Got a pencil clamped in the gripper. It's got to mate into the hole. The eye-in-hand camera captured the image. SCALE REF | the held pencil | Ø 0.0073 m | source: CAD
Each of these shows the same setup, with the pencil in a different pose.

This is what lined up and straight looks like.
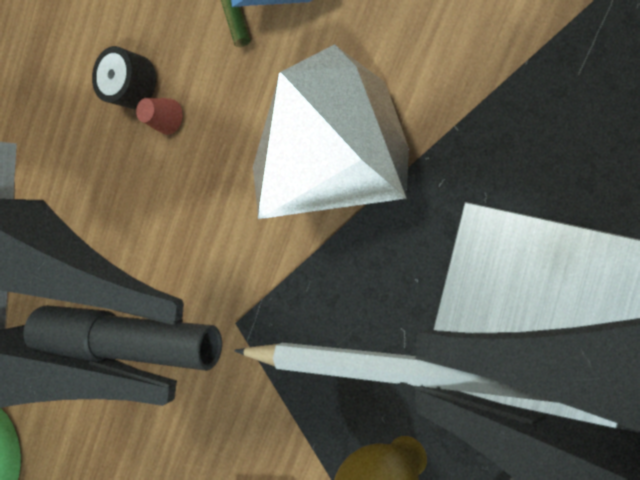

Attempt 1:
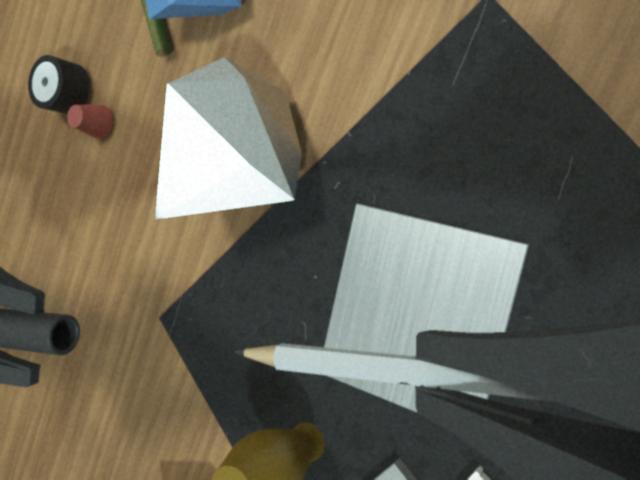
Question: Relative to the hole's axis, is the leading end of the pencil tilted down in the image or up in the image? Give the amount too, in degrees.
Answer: 0 degrees
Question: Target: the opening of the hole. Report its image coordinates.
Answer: [65, 335]
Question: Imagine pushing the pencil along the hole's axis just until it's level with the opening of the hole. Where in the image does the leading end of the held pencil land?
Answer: [71, 333]

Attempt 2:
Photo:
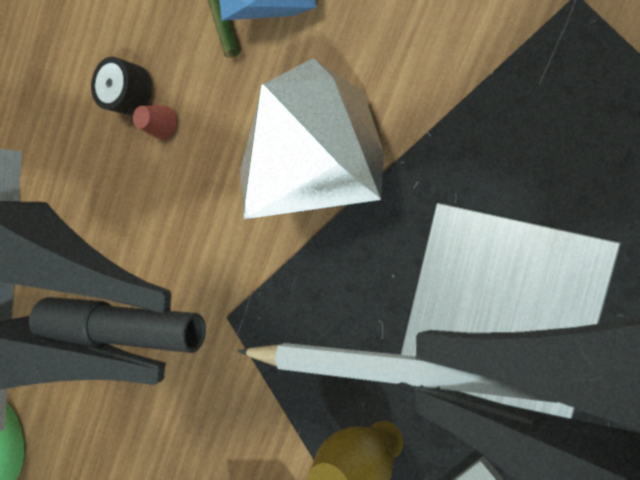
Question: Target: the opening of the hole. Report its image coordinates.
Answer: [195, 333]
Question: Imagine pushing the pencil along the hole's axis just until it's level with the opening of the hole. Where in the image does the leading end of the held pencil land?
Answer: [168, 343]

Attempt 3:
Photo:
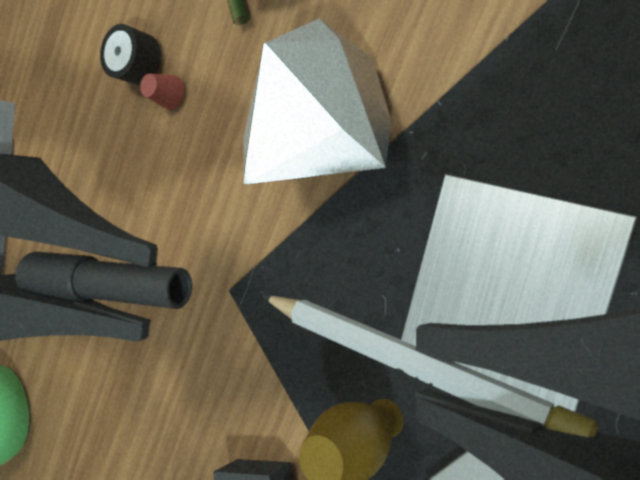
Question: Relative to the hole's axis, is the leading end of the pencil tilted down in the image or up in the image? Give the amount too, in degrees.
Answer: Up, 14 degrees
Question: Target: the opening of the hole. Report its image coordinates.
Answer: [180, 288]
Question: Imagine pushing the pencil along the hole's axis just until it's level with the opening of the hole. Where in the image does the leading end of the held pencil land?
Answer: [188, 287]

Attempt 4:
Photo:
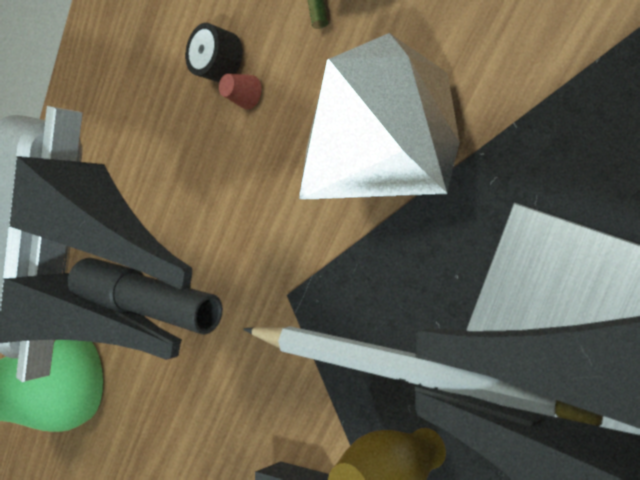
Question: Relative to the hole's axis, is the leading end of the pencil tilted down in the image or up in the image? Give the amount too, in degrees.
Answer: Down, 3 degrees
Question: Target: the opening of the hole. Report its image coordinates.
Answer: [208, 314]
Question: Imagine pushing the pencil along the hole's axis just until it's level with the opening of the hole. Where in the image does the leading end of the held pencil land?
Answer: [197, 314]

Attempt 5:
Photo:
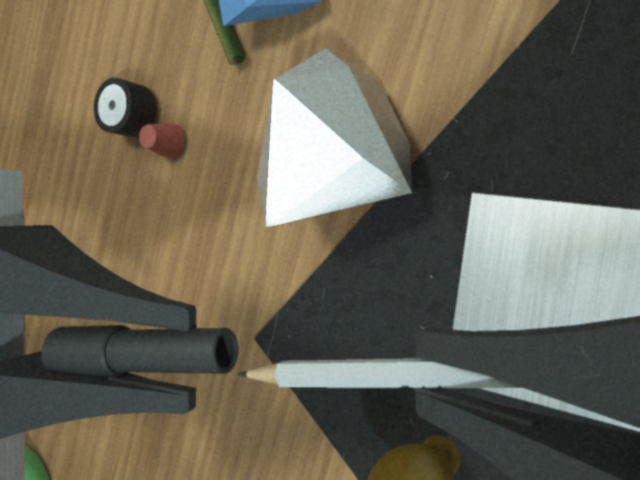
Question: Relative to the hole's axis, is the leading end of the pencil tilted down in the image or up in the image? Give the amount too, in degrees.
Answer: Down, 1 degree
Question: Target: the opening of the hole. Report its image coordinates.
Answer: [226, 350]
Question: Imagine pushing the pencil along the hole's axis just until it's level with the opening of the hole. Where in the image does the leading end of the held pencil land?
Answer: [229, 373]

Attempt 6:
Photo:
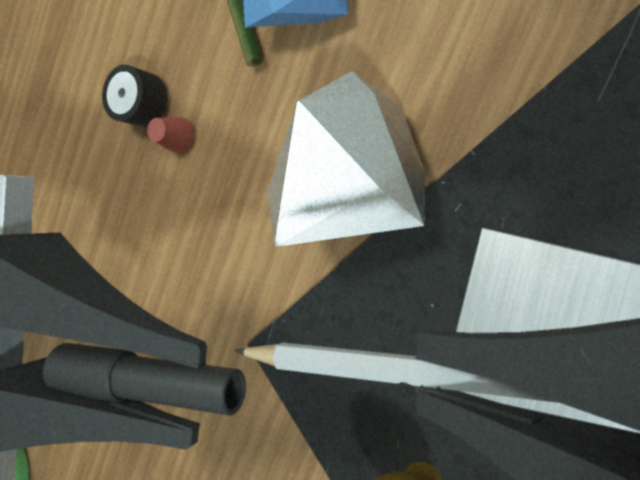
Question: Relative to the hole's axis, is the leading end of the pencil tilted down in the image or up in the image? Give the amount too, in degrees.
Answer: 0 degrees
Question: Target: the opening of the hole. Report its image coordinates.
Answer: [235, 392]
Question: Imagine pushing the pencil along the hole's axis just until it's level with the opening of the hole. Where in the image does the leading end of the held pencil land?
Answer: [234, 350]

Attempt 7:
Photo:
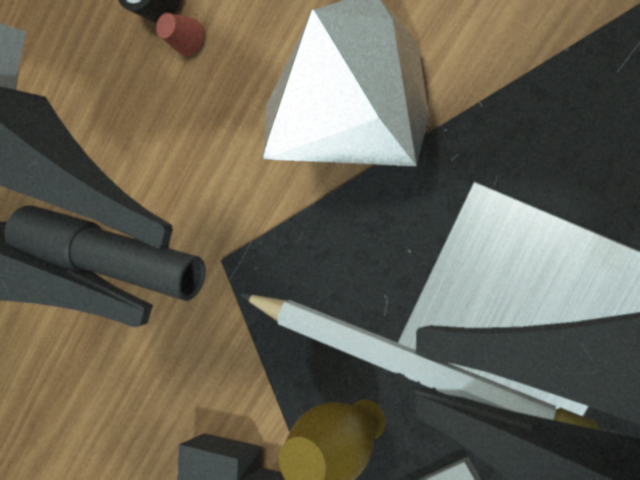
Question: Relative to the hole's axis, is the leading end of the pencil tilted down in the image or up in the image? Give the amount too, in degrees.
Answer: Up, 5 degrees
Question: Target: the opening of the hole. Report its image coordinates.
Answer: [192, 278]
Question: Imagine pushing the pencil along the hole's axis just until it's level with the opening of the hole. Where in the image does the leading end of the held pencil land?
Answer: [200, 282]
